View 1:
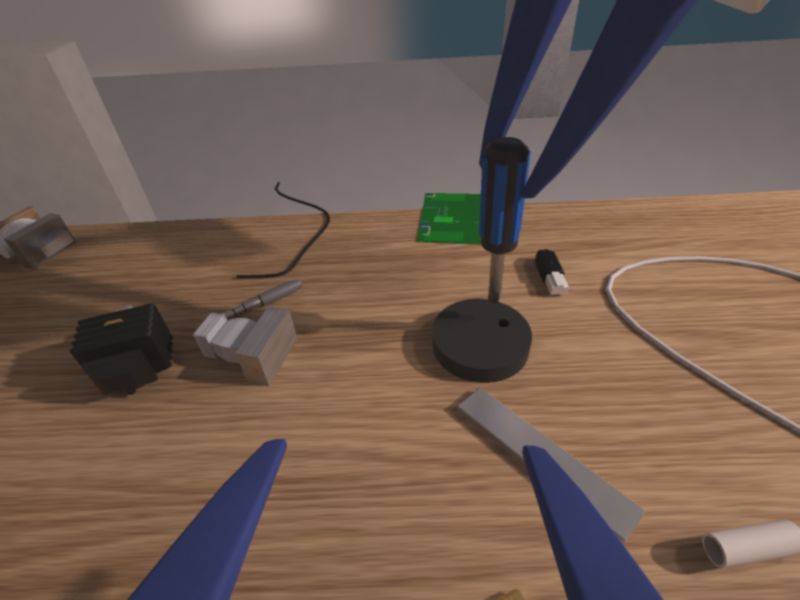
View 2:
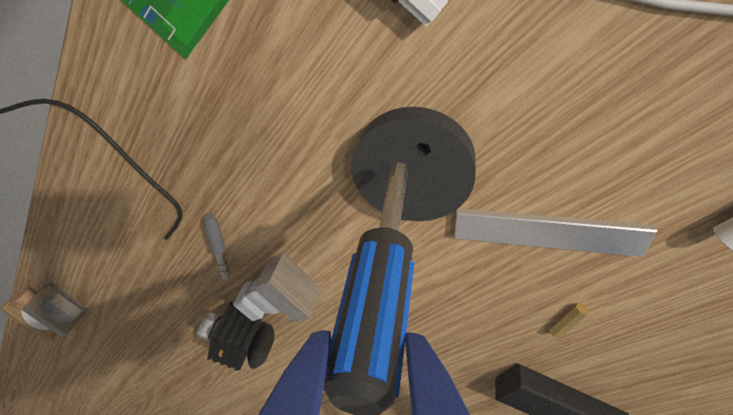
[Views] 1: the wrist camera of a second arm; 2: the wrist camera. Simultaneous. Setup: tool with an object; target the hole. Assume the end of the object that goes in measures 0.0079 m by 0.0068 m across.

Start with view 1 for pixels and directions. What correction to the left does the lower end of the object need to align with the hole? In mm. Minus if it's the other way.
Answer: -7.6
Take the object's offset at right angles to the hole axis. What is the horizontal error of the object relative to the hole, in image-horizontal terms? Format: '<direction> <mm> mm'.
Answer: left 7.6 mm
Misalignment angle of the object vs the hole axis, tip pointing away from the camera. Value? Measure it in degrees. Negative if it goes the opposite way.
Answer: +5
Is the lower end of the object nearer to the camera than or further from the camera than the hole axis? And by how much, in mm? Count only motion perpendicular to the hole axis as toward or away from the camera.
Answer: Further, 4.1 mm
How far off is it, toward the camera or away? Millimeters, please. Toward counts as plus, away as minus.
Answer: -4.1 mm
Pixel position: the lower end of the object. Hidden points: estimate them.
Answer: [494, 299]
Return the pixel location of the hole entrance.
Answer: [503, 323]
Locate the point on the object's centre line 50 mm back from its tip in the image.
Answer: [499, 236]
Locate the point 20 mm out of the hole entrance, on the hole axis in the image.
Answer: [506, 299]
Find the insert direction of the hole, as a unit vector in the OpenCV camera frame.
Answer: [0.05, 0.75, 0.66]
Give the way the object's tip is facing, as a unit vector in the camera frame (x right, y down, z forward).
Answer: [0.09, 0.70, 0.71]
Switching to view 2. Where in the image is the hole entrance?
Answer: [422, 149]
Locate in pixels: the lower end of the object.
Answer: [400, 168]
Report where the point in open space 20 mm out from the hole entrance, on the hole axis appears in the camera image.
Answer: [417, 174]
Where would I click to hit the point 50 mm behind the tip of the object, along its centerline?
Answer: [384, 254]
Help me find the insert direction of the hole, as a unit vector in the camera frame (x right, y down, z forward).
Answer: [0.21, -0.63, 0.75]
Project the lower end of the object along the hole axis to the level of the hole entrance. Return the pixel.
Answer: [404, 150]
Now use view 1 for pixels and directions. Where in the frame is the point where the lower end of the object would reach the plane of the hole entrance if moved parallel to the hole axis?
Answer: [492, 317]
